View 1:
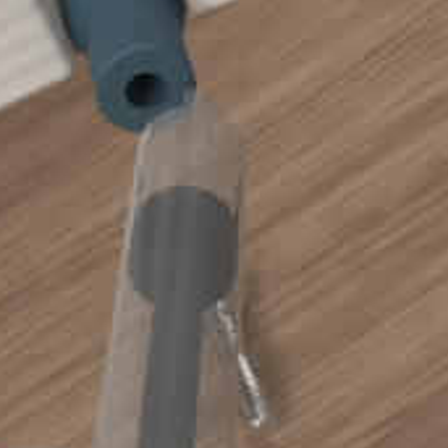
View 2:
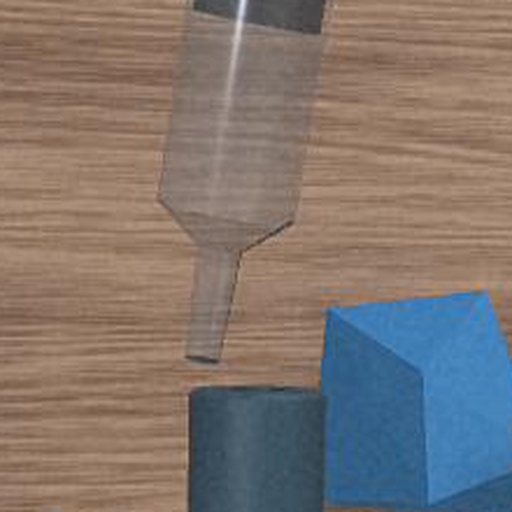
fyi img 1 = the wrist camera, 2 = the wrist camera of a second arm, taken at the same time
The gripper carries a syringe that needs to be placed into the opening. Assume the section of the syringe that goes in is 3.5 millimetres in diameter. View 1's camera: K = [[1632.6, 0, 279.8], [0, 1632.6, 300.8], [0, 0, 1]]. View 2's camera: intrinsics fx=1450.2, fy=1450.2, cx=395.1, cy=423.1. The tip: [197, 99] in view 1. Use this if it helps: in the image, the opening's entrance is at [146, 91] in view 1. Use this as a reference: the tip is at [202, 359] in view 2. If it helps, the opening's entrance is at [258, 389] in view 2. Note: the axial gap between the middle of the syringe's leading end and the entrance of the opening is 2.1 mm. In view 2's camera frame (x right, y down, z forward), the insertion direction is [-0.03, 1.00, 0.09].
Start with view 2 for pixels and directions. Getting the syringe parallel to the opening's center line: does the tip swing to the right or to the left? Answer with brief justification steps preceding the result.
Tip at [202, 359]
20 mm back along its center line: [242, 108]
If it were straight, that would be at [205, 106]
The difference has a component of 37.4 px to the right
At about 12.91 px/mm, that's 37.4 / 12.91 = 2.9 mm
Its tail end leans asin(2.9 / 20) = 8° that way, so its tip points to the left
So: Right
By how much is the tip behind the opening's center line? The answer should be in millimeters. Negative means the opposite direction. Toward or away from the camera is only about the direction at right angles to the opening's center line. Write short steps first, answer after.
View 2: tip at [202, 359], opening at [258, 389]
View 1: tip at [197, 99], opening at [146, 91]
Let g be the gap along the axis, d the offset away from view 2's camera, and s the offset to the right in view 2
s ≈ -4.5 mm
In view 2 it looks 2.3 mm out along the axis: 1.0 g + 0.07 d = 2.3
In view 1 it looks 2.1 mm out along the axis: 0.52 g + 0.82 d + 0.24 s = 2.1
Solving: g = 2.1 mm, d = 2.5 mm
So: +2.5
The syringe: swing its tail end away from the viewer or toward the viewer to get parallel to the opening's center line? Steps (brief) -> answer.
If it were straight, the syringe would be seen about 87° from end-on
It's seen about 79° from end-on
Its tail end leans 87 - 79 = 8° toward the viewer, so its tip points away from the viewer
So: Away
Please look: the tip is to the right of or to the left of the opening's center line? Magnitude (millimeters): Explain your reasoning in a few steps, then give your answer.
Tip at [202, 359], opening at [258, 389]
Gap along the axis ≈ 2.1 mm
Pushed straight in, it lands at [201, 386]
Its miss has a component of 56.5 px to the left
Scale that way ≈ 12.64 px/mm
Offset = 56.5 / 12.64 = 4.5 mm
So: Left, 4.5 mm
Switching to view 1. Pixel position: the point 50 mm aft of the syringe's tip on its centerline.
[171, 386]
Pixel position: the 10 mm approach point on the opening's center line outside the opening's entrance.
[159, 141]
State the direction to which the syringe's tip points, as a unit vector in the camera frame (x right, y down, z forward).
[0.00, -0.56, 0.83]
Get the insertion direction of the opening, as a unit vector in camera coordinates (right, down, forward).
[-0.19, -0.60, 0.77]
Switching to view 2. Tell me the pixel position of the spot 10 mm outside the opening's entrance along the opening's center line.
[260, 262]
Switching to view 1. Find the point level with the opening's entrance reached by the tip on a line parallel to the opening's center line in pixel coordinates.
[194, 89]
